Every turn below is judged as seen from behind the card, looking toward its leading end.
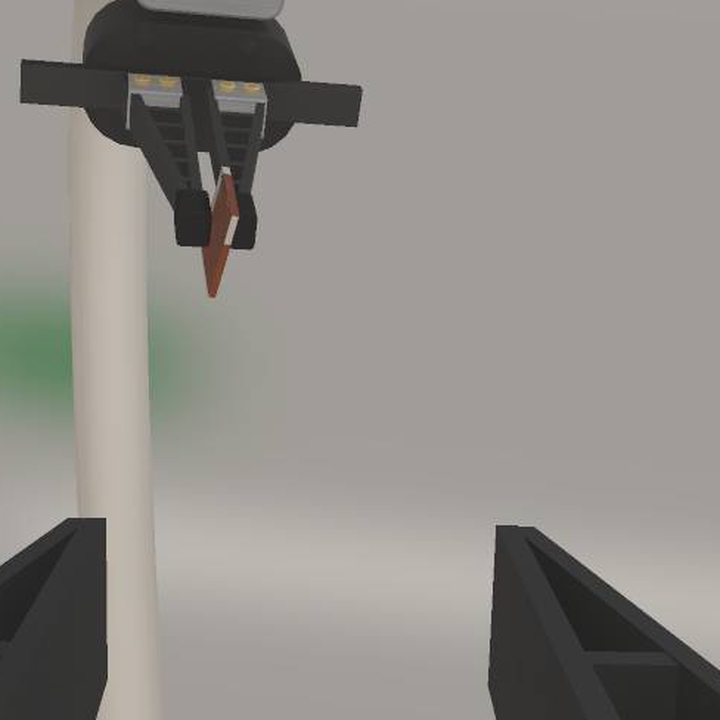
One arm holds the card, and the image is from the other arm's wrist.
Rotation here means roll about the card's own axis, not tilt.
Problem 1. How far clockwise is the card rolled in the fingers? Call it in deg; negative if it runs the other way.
-10
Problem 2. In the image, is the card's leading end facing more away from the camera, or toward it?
Toward
